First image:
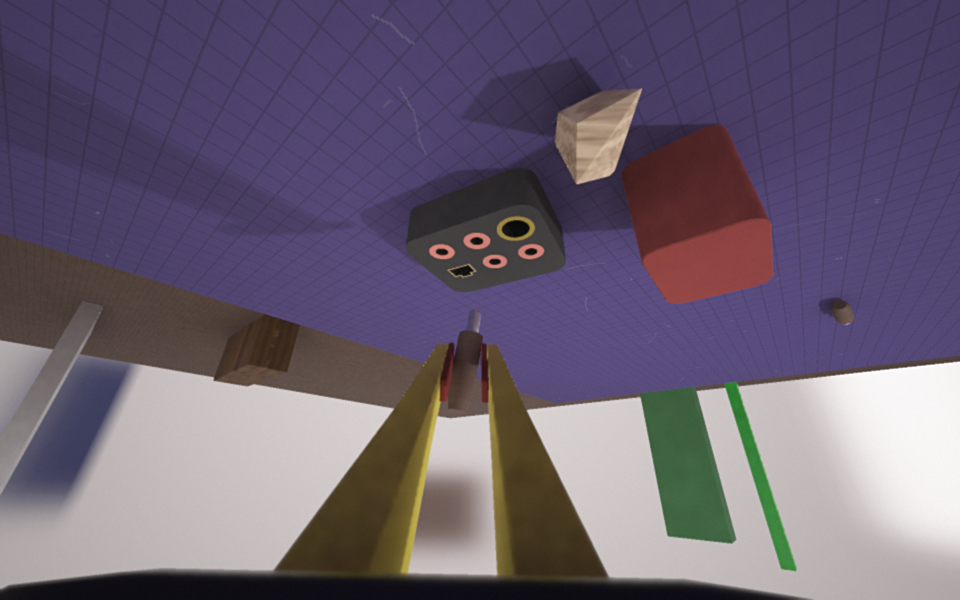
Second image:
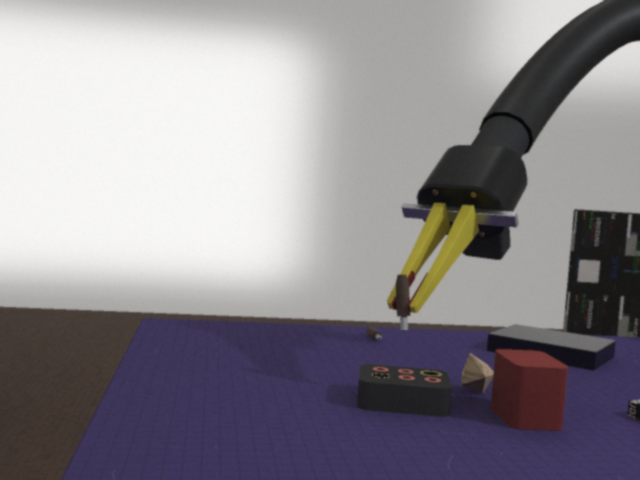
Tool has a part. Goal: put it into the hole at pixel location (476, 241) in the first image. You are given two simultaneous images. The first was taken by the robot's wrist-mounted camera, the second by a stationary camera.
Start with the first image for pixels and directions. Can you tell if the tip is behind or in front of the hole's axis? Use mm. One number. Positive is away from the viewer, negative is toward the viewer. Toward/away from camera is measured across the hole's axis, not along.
7.5

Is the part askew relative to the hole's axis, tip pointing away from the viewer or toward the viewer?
away

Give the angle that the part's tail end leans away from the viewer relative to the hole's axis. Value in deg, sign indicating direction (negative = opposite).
-1.7

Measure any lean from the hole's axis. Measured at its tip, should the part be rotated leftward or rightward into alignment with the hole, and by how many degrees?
Leftward, 8.5°

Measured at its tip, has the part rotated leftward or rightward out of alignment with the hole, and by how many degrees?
Rightward, 8.5°
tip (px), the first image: (475, 312)
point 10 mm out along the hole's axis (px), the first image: (476, 259)
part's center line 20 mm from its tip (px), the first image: (467, 356)
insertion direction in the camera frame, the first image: [0.02, -0.89, 0.45]
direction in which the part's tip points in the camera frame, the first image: [0.17, -0.86, 0.47]
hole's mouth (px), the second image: (405, 371)
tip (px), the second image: (404, 330)
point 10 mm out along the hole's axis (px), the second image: (406, 358)
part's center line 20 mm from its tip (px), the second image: (403, 303)
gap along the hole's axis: 32.1 mm
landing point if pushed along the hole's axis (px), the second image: (401, 373)
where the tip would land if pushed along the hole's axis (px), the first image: (476, 250)
